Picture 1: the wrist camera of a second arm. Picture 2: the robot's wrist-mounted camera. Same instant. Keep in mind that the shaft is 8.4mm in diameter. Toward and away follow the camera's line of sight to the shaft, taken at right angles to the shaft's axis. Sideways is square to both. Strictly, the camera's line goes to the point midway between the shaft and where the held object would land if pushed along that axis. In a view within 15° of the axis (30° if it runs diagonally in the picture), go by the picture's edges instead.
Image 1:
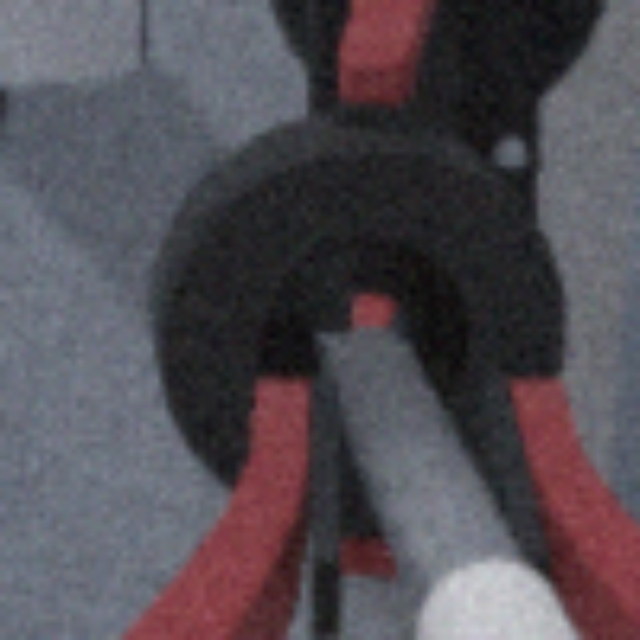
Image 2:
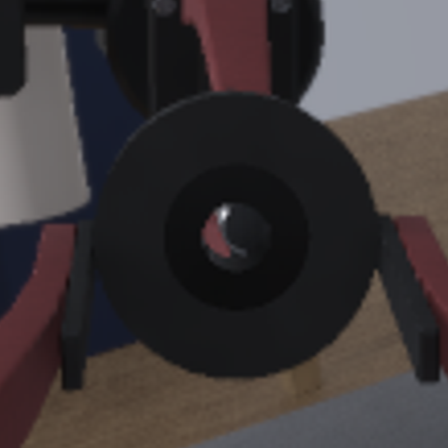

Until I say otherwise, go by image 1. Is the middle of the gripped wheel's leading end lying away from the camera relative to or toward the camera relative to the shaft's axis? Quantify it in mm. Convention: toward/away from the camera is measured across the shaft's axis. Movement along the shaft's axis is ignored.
Toward, 2 mm

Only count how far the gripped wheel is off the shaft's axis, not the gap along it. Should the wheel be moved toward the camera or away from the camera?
away from the camera
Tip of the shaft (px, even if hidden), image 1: [367, 368]
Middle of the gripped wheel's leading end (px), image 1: [366, 342]
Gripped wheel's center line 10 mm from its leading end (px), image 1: [349, 305]
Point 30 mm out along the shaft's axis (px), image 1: [319, 266]
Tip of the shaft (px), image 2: [250, 225]
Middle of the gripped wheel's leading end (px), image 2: [232, 225]
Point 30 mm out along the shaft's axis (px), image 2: [264, 262]
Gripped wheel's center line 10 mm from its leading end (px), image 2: [236, 236]
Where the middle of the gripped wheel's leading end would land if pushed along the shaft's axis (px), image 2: [232, 225]
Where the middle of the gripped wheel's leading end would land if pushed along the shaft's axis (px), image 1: [366, 343]

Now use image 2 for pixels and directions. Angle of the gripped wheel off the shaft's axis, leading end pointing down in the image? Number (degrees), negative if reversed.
0
